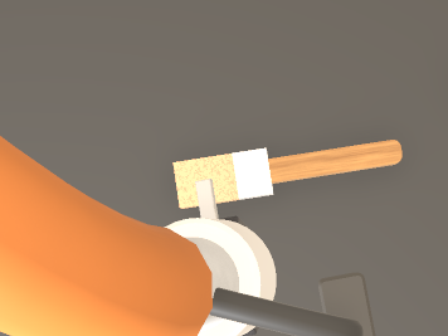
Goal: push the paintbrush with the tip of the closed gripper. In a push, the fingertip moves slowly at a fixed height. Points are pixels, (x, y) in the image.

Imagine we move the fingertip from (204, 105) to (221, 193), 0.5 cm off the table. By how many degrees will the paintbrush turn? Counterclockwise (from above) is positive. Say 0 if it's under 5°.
22
